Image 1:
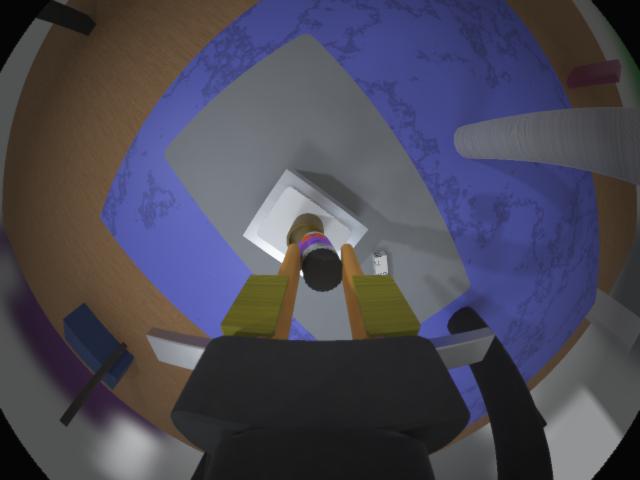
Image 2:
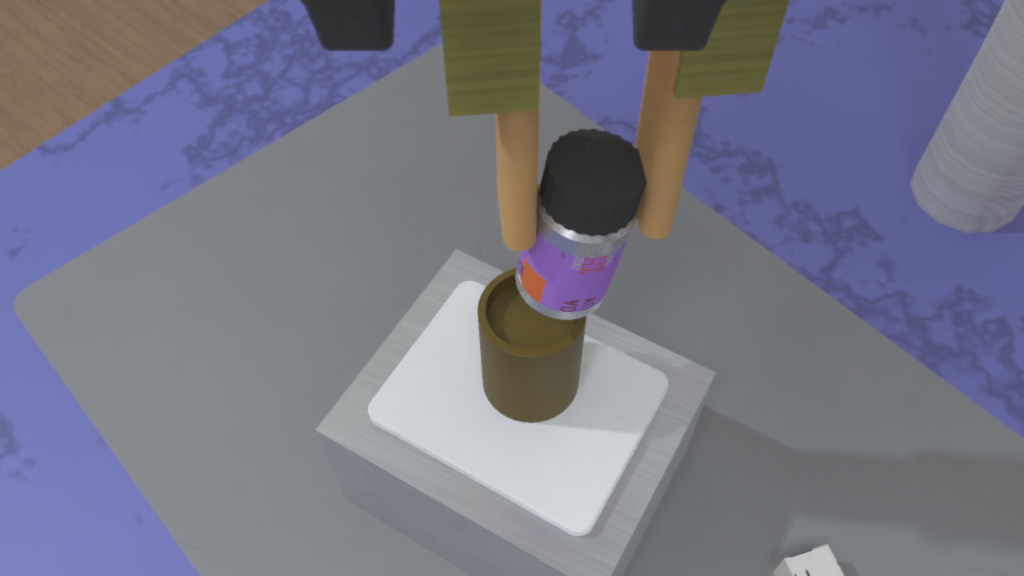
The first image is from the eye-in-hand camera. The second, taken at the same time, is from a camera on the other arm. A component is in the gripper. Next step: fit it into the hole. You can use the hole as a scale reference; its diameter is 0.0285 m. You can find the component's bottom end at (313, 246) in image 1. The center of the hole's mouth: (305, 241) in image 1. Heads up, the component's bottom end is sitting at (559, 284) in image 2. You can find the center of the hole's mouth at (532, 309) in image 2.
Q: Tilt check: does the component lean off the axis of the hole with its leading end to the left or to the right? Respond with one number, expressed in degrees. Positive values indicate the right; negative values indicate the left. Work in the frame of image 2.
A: -8
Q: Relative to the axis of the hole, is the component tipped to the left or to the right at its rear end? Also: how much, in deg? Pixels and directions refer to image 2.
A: right, 8°
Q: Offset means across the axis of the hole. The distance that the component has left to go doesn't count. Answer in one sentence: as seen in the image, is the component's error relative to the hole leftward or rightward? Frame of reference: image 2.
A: Its error is rightward.
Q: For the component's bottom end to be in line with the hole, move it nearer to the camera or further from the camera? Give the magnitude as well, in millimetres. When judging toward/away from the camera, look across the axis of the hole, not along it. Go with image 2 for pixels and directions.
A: nearer, 0.8 mm
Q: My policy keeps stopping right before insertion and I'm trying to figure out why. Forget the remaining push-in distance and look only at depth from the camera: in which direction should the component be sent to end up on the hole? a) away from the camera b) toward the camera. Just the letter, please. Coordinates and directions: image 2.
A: b
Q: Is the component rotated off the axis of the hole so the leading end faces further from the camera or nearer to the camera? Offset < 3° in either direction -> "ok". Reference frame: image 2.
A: ok
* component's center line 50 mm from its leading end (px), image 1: (323, 273)
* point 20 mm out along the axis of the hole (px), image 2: (532, 271)
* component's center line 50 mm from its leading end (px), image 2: (597, 168)
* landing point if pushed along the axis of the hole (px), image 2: (558, 308)
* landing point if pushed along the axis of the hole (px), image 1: (314, 242)
